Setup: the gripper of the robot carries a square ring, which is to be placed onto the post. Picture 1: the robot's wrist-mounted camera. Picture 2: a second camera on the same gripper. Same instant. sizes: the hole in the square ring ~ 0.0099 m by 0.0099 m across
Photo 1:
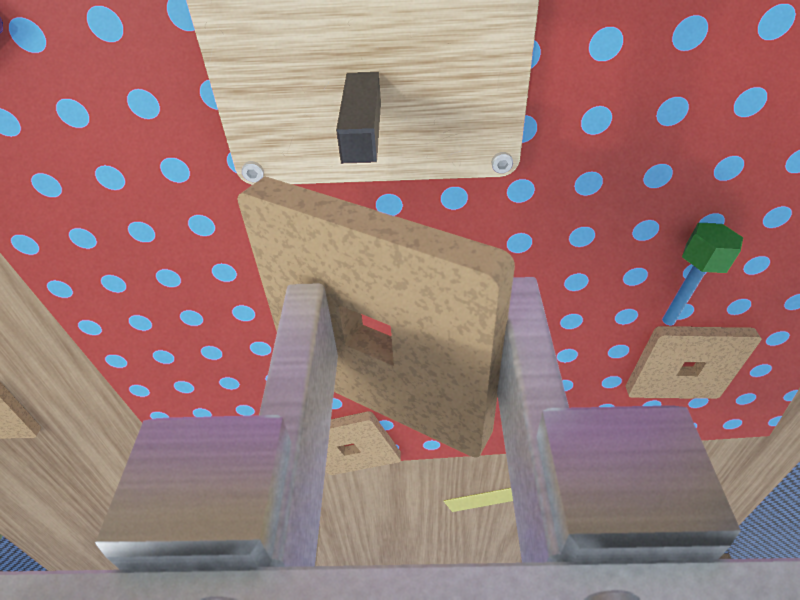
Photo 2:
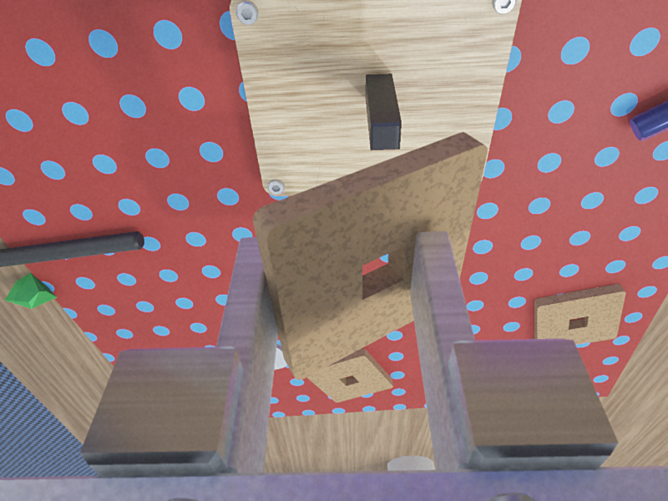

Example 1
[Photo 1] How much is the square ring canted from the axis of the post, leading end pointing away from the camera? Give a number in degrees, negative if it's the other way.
-5
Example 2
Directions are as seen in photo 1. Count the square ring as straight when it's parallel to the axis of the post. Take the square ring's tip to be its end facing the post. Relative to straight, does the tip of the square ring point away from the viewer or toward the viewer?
toward
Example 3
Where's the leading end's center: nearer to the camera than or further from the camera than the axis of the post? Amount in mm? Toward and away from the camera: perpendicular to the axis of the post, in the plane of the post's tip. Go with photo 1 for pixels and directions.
2 mm further
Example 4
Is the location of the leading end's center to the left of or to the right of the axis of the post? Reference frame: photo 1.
Right
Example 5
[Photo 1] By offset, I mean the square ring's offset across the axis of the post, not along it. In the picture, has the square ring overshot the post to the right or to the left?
It has overshot to the right.
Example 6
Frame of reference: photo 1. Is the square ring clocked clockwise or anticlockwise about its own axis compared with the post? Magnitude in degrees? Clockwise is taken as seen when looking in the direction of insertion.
0 degrees
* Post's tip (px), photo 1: [356, 148]
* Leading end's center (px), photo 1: [384, 314]
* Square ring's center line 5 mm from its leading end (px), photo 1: [368, 333]
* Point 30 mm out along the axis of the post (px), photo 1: [347, 225]
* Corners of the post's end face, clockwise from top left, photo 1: [339, 134], [371, 132], [373, 161], [343, 162]
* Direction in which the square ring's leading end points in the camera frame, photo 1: [0.50, -0.62, 0.60]
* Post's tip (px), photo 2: [385, 138]
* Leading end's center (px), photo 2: [368, 256]
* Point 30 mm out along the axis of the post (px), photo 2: [395, 203]
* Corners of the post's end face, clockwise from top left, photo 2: [373, 127], [399, 126], [397, 148], [372, 149]
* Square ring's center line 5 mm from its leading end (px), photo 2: [382, 271]
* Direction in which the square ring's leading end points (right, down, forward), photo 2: [-0.50, -0.60, 0.62]
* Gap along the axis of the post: 51 mm
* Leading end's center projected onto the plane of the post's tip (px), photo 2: [359, 127]
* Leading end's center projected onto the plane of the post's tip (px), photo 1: [389, 160]
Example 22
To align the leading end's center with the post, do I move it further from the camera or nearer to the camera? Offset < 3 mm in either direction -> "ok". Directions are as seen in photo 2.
Further
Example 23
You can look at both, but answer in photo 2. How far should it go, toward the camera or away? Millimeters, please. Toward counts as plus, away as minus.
-4 mm
